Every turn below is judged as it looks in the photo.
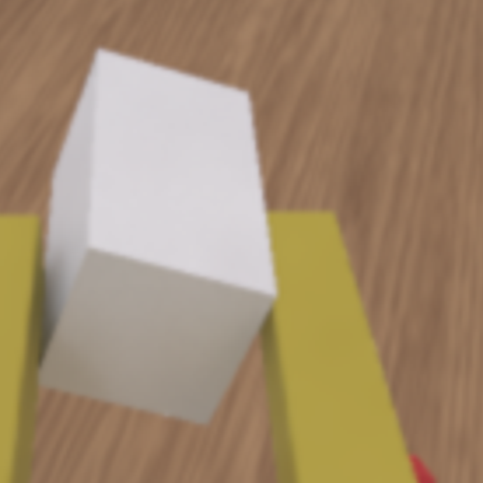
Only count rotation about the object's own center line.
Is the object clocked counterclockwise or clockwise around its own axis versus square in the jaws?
Clockwise
